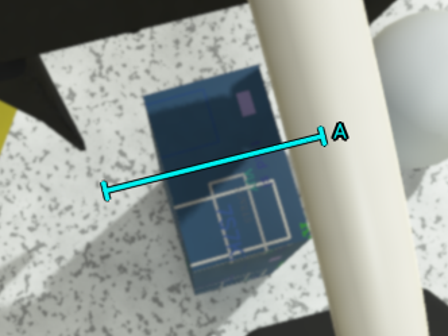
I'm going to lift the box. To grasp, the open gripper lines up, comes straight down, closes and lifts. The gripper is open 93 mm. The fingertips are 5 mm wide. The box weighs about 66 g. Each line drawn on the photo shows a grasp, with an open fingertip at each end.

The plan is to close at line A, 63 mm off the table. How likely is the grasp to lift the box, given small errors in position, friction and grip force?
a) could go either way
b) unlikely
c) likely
c
